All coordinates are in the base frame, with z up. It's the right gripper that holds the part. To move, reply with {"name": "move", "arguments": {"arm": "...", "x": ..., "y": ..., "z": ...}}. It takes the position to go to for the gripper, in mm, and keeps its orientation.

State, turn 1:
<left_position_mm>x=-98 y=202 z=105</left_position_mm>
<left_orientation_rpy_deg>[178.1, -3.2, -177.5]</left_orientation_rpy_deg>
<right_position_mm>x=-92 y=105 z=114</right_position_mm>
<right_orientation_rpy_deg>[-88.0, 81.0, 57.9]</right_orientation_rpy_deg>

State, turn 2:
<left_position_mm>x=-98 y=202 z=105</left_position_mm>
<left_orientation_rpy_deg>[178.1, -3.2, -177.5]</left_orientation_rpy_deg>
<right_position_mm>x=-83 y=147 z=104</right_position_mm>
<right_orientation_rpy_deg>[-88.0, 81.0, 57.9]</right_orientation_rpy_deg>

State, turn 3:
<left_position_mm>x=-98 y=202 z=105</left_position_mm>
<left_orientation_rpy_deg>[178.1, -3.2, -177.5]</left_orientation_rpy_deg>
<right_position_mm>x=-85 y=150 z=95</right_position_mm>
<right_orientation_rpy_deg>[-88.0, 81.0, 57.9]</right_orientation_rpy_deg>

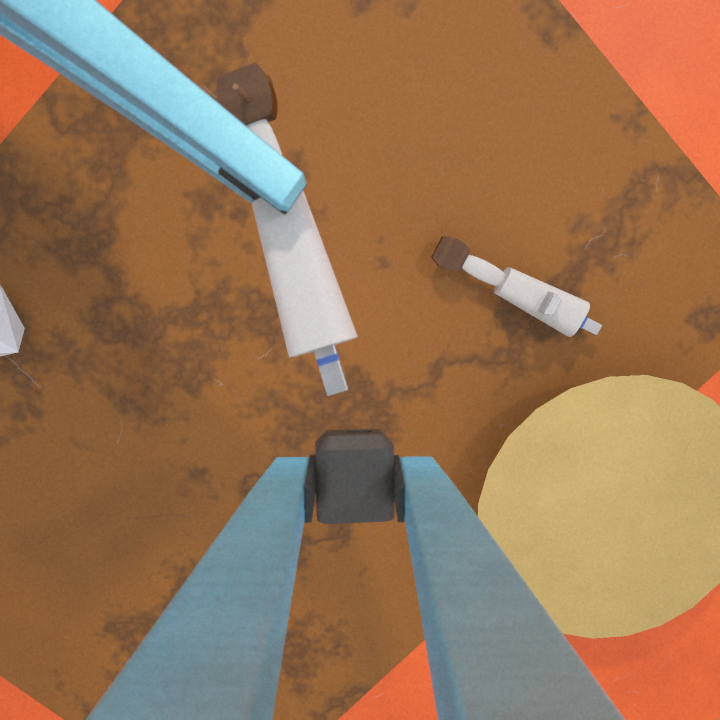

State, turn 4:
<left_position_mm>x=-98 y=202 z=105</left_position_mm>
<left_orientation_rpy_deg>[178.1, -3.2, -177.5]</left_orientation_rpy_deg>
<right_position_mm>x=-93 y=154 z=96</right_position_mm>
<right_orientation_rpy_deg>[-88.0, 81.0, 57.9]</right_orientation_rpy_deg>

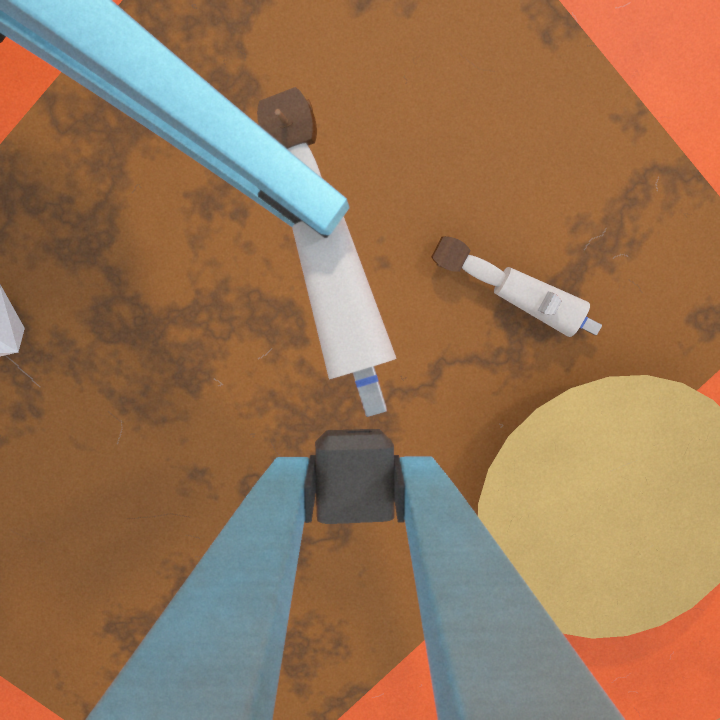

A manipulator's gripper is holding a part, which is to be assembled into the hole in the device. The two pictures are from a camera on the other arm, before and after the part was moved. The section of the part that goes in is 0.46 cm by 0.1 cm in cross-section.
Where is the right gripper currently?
x=-93 y=154 z=96
